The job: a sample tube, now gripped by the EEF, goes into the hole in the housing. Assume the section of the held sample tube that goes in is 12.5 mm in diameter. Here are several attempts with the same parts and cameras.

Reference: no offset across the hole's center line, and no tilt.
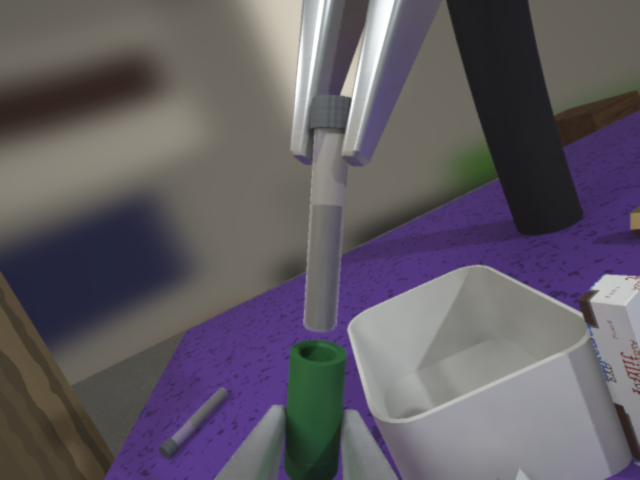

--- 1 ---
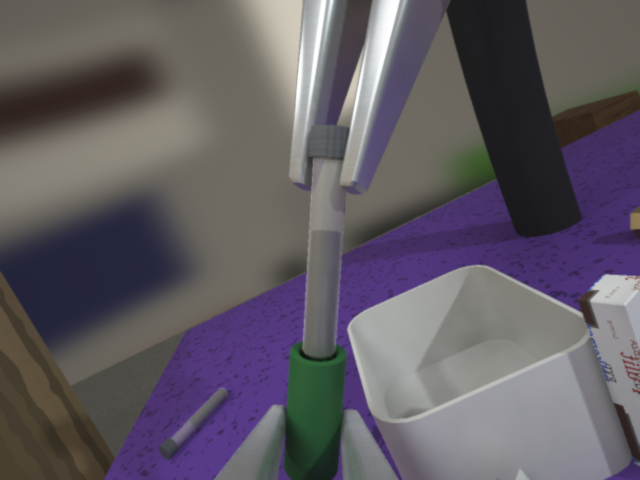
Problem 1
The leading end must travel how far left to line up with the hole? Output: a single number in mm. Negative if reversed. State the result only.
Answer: +0.2
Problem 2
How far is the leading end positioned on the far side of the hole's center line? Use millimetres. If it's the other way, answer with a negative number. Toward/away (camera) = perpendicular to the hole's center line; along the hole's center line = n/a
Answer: +0.1
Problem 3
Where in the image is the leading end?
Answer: x=318, y=351
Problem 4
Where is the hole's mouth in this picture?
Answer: x=318, y=351
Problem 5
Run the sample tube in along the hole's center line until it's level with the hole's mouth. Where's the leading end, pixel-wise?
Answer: x=318, y=351
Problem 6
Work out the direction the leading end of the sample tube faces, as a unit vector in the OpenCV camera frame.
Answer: [-0.06, 0.99, 0.12]

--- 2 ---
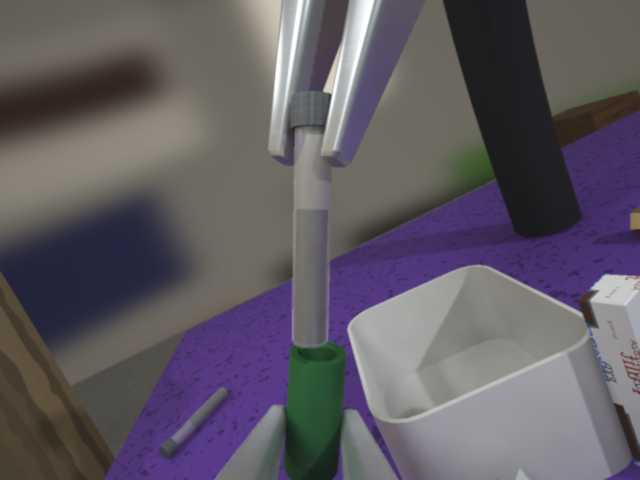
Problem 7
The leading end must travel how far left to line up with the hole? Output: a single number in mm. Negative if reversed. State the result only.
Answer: -3.3
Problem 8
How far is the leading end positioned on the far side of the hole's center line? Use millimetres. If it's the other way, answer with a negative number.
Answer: -11.9
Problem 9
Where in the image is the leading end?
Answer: x=309, y=342
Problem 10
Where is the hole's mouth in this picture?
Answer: x=318, y=351
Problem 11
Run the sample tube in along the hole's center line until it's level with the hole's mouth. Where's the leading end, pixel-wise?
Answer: x=308, y=366
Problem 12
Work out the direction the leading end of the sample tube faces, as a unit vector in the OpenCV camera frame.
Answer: [-0.02, 1.00, 0.05]

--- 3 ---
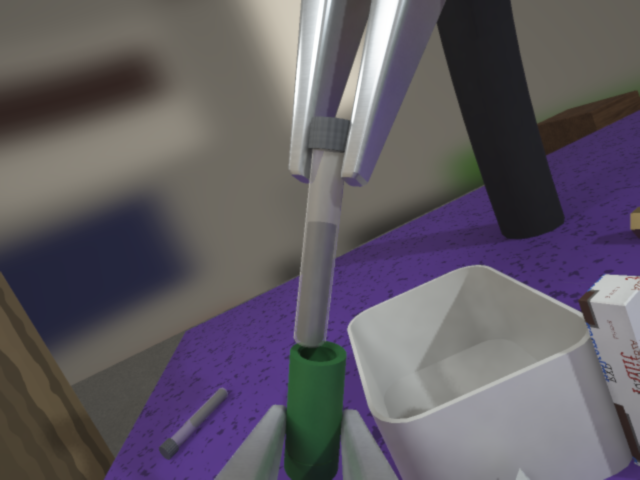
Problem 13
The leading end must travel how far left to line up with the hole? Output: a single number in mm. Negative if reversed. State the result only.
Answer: -3.6
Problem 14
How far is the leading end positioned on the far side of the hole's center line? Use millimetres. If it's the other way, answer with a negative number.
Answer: +2.7
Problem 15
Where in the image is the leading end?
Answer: x=309, y=340
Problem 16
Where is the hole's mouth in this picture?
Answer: x=318, y=351
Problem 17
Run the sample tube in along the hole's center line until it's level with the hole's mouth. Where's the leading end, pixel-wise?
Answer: x=309, y=348
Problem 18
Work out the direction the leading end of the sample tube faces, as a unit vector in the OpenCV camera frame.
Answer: [-0.11, 0.98, 0.15]

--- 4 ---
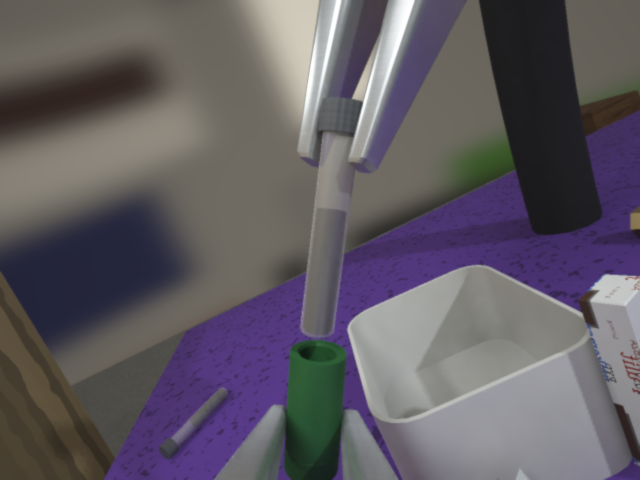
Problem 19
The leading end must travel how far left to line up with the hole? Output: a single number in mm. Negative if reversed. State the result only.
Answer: -1.1
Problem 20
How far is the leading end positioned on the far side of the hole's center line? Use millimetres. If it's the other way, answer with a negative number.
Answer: -1.6
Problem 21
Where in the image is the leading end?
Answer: x=316, y=331
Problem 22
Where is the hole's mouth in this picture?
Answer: x=318, y=351
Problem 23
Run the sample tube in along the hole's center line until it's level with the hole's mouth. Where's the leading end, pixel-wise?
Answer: x=315, y=353
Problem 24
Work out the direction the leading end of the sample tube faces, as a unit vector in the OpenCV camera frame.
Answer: [-0.12, 0.98, 0.16]

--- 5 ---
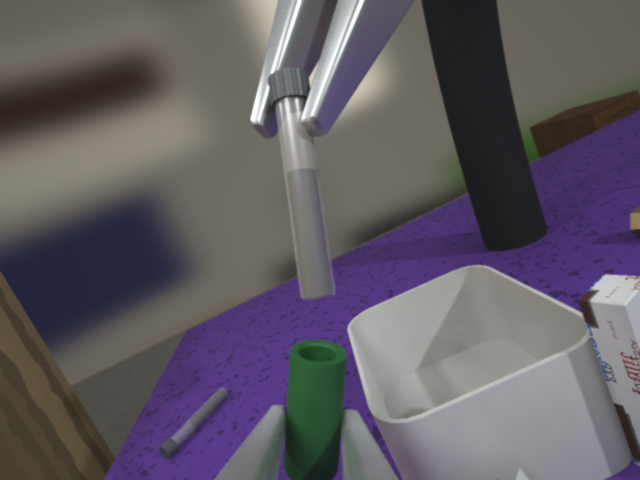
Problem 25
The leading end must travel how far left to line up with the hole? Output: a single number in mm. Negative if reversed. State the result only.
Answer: -1.1
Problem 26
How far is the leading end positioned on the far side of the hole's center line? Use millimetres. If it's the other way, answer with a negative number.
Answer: -6.3
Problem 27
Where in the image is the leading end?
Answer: x=318, y=297
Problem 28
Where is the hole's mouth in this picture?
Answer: x=318, y=351
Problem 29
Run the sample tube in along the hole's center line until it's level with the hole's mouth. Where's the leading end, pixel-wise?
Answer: x=314, y=359
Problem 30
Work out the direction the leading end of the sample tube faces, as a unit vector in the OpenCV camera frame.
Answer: [0.14, 0.98, -0.11]

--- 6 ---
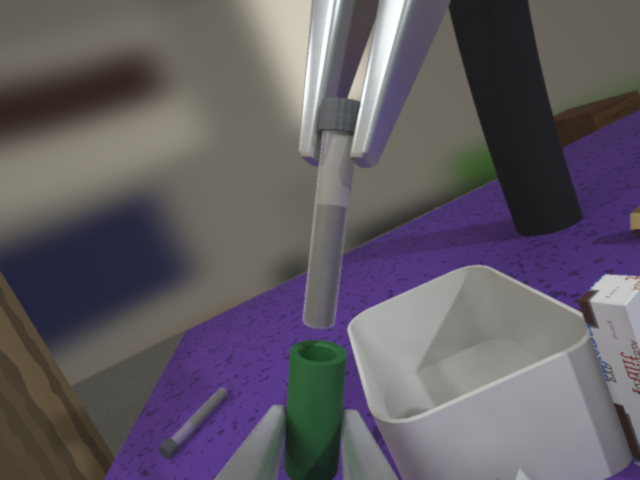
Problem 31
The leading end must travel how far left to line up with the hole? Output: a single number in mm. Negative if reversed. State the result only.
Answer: -0.6
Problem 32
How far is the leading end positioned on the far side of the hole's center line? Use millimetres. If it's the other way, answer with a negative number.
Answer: +3.5
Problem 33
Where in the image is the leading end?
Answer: x=318, y=323
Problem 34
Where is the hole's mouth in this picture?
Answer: x=318, y=351
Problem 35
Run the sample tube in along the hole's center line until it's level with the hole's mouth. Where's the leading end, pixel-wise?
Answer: x=316, y=347
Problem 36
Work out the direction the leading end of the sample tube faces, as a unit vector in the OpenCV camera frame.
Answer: [-0.11, 0.98, 0.13]

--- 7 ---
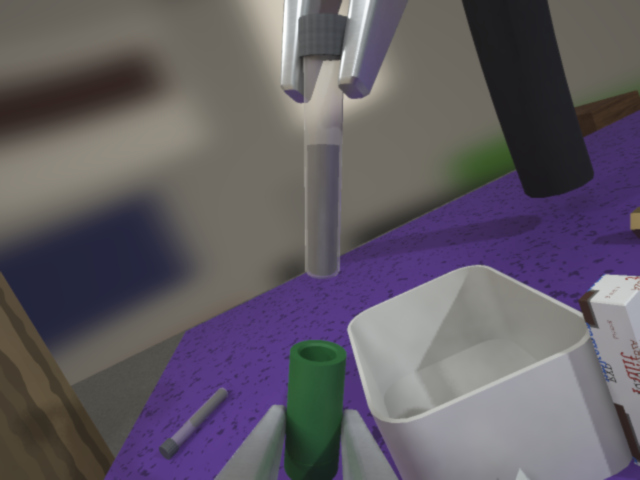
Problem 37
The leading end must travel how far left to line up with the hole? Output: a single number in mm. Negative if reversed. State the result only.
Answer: -0.3
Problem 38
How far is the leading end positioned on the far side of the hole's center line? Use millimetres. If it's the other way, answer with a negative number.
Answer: -0.5
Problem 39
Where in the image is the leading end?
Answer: x=322, y=272
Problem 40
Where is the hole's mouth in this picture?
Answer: x=318, y=351
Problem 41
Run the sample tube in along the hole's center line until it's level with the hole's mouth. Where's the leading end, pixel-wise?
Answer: x=317, y=352
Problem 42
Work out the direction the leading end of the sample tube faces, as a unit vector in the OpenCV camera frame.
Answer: [-0.01, 0.95, 0.31]
